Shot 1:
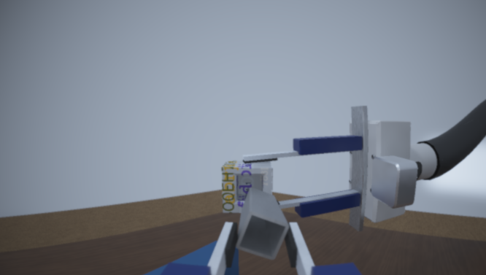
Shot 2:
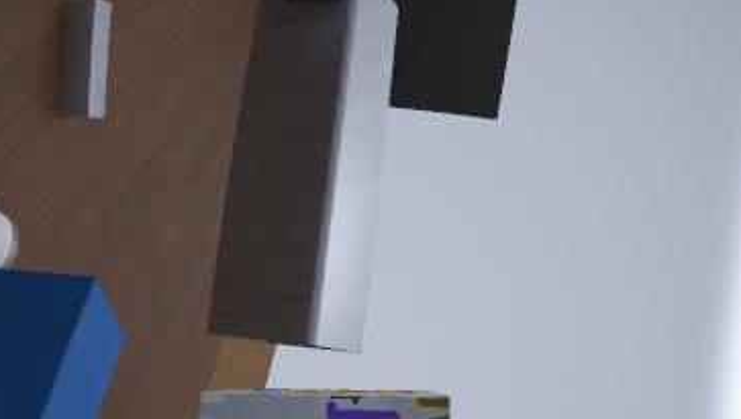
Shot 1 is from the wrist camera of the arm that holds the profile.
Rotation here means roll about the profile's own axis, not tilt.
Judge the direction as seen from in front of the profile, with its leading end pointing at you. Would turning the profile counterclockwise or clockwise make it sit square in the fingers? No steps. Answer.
clockwise
